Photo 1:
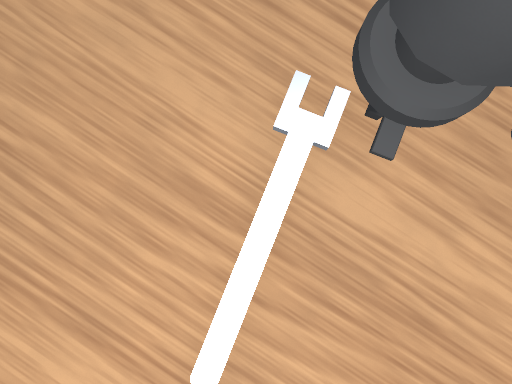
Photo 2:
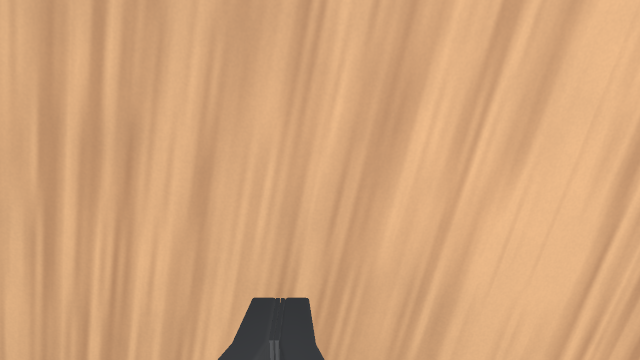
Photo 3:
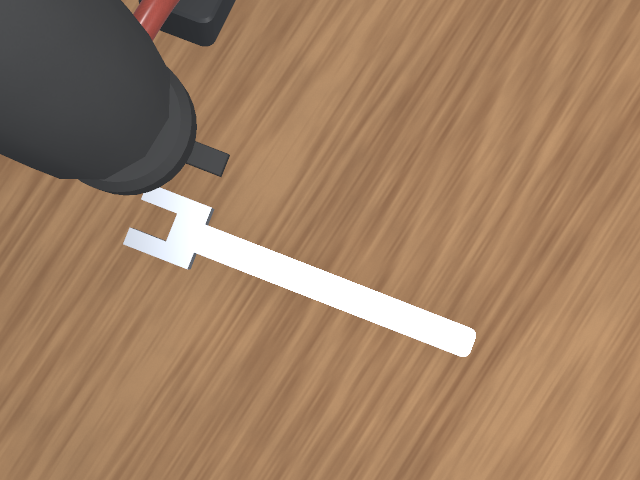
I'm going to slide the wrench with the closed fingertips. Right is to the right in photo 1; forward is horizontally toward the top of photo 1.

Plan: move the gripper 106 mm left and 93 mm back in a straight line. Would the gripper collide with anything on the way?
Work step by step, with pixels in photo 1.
Path of the gripper's tip: [374, 108] to [233, 231]
Height above the table: 4 mm to 4 mm
After 37 mm, a finger hits the wrench at [332, 136].
Answer: Yes
